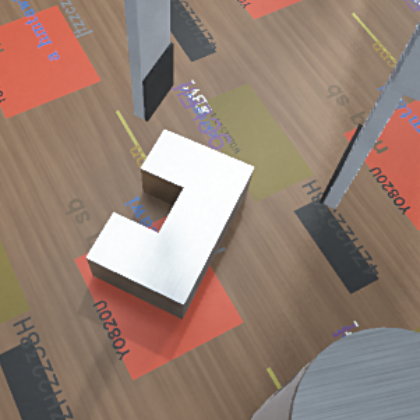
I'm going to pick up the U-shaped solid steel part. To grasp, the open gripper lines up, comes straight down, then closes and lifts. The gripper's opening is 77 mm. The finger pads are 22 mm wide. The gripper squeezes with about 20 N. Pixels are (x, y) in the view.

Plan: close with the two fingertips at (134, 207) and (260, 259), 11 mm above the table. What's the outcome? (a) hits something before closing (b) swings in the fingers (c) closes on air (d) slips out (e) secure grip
e
